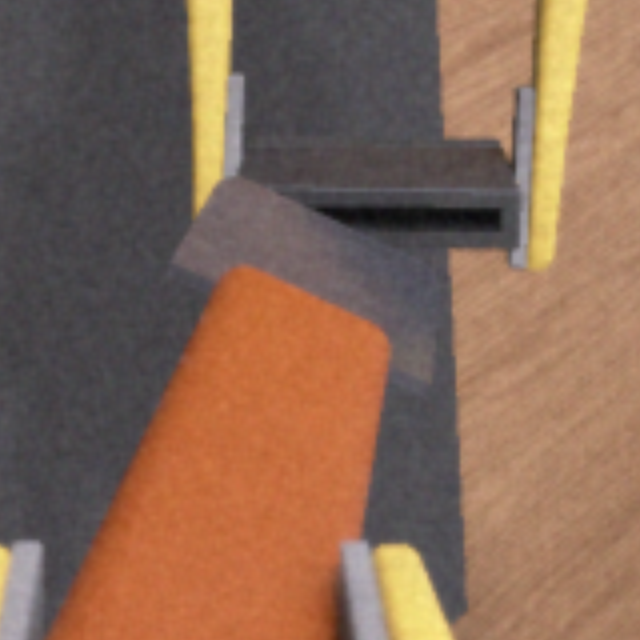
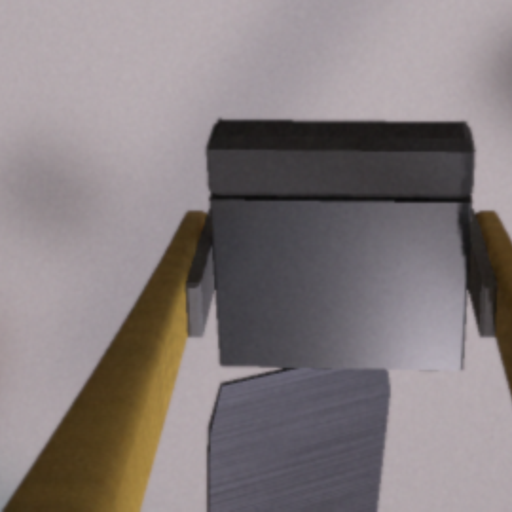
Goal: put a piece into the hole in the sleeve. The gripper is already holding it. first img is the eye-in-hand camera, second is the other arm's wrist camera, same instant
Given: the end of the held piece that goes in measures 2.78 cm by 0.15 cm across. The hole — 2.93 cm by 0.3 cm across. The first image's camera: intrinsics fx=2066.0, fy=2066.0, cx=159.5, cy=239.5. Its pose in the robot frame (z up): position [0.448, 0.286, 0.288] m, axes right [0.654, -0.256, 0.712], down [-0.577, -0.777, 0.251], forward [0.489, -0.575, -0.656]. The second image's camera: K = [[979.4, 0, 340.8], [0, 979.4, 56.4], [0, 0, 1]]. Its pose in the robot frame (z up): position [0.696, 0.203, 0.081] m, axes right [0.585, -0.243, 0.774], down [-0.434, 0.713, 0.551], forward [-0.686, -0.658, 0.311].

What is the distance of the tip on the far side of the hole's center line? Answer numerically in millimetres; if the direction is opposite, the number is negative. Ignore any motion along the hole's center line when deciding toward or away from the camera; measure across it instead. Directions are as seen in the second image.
0.3

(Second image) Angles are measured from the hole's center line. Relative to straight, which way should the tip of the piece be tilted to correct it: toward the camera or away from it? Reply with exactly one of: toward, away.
away

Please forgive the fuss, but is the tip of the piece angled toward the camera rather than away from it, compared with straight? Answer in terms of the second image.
Yes

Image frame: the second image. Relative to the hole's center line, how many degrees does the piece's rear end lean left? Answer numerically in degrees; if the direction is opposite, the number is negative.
4

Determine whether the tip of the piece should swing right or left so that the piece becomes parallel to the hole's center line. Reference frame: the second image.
left

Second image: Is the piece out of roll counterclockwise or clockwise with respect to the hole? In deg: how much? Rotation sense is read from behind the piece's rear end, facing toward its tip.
clockwise, 24°

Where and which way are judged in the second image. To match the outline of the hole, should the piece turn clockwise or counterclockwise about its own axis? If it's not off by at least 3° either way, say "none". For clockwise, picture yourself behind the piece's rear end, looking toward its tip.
counterclockwise
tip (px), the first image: (331, 222)
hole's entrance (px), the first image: (376, 218)
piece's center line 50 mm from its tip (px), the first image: (290, 351)
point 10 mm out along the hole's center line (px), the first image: (377, 237)
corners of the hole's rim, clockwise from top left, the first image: (251, 204), (503, 207), (502, 232), (251, 229)
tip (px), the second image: (304, 364)
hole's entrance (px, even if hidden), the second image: (341, 353)
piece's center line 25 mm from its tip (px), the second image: (296, 493)
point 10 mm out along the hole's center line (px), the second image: (342, 409)
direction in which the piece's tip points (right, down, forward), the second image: [0.06, -0.91, -0.41]
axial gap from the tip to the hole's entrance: 2.2 mm
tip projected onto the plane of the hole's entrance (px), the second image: (304, 352)
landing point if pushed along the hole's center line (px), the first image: (331, 218)
